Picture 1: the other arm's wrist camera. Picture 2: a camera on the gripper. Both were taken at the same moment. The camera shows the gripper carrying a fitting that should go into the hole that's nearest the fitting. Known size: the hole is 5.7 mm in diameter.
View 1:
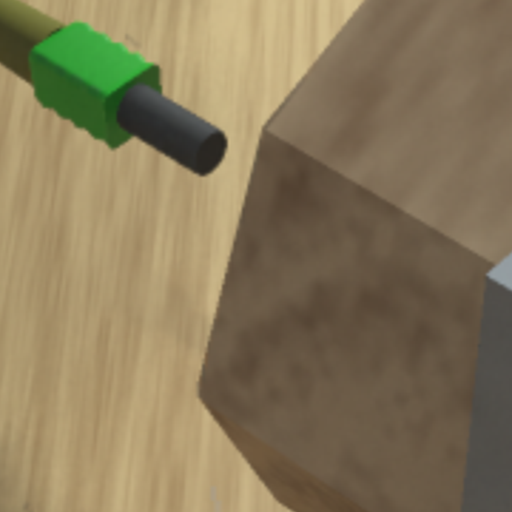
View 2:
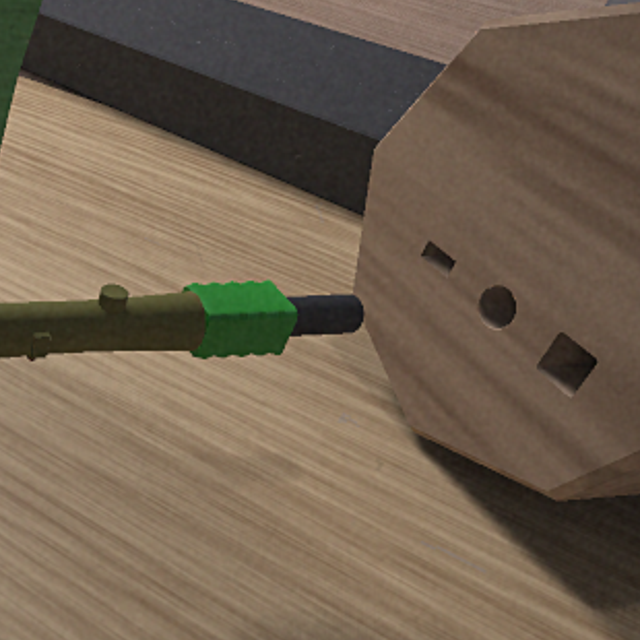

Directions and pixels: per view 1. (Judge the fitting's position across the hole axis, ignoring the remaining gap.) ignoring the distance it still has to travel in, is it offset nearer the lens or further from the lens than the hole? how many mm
nearer the lens, 2.7 mm
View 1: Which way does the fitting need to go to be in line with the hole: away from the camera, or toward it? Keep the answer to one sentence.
It needs to go away from the camera.
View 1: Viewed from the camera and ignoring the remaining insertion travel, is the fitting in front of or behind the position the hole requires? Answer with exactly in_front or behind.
in_front
